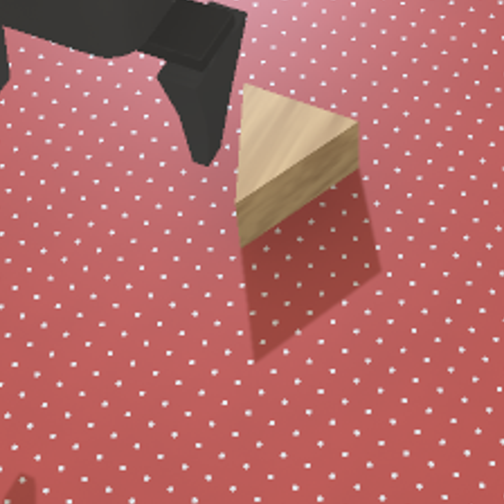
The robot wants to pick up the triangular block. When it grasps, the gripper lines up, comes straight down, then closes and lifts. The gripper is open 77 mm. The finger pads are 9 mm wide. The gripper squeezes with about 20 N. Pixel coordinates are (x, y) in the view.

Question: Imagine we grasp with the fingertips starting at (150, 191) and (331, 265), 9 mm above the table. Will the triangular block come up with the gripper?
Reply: Yes
